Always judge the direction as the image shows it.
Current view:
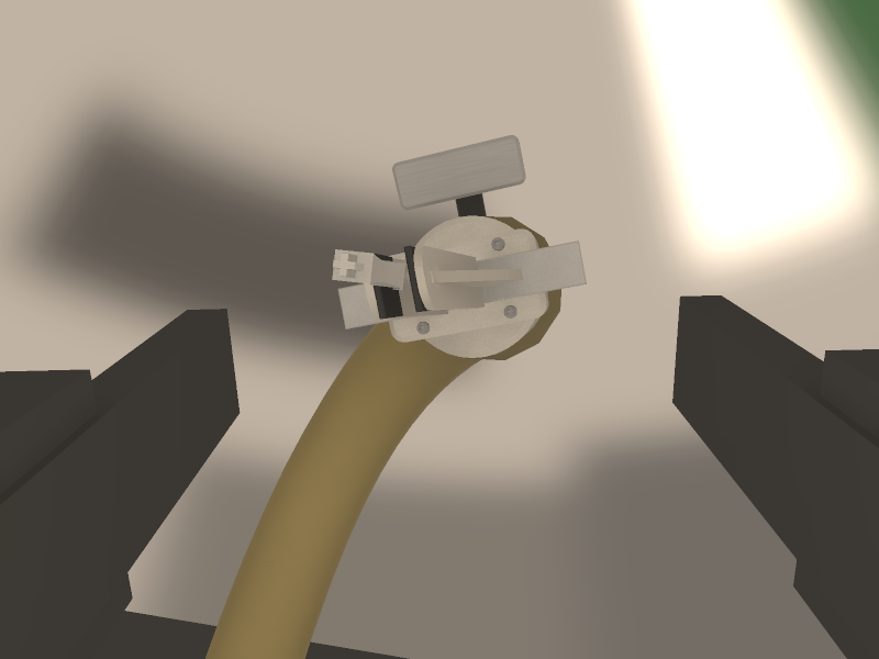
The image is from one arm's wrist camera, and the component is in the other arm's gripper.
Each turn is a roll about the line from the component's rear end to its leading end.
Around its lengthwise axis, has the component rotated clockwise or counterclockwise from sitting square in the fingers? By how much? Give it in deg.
17.0° clockwise
